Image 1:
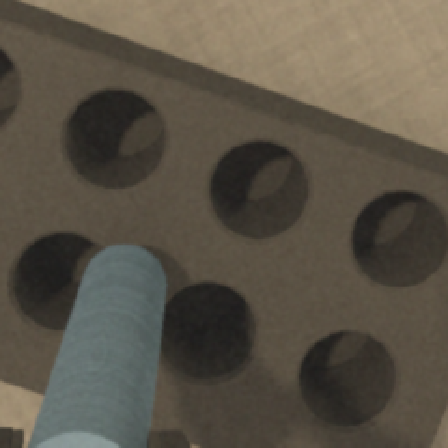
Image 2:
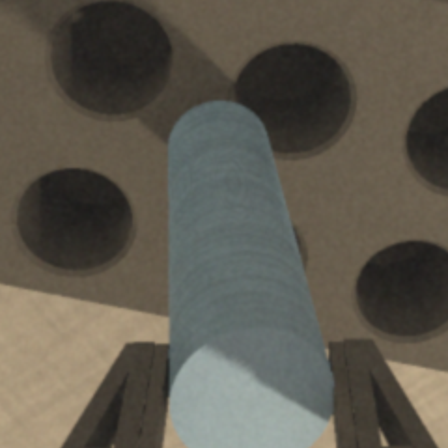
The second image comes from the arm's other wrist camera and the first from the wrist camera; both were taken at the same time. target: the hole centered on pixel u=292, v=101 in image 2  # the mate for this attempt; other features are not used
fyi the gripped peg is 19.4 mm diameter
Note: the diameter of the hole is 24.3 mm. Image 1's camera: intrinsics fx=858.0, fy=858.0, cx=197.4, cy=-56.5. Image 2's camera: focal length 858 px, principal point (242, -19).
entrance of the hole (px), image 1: (62, 283)
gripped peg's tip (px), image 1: (124, 284)
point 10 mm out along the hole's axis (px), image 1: (57, 303)
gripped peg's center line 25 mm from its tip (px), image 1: (112, 342)
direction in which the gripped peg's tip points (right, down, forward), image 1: [0.02, -0.07, 1.00]
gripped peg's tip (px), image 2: (218, 147)
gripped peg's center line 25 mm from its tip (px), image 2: (227, 213)
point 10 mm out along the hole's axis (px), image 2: (296, 122)
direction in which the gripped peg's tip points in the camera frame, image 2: [-0.09, -0.25, 0.97]
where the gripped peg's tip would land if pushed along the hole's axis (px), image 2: (218, 126)
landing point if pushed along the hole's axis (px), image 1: (126, 267)
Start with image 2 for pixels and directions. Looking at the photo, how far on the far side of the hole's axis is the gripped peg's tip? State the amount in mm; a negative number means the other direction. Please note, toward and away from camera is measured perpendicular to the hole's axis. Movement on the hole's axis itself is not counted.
3.7
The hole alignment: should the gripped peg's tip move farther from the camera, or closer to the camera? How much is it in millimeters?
3.7 mm closer
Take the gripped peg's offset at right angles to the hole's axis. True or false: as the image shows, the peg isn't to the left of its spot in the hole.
False
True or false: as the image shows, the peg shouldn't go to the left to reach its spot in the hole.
True
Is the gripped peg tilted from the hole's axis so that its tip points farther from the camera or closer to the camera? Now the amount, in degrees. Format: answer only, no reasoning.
1° farther
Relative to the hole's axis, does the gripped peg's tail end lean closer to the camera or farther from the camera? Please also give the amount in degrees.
1° closer
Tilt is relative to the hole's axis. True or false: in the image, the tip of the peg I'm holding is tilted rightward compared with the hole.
False
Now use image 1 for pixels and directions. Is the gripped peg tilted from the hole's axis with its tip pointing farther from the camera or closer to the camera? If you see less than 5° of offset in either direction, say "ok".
ok
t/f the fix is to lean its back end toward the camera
true
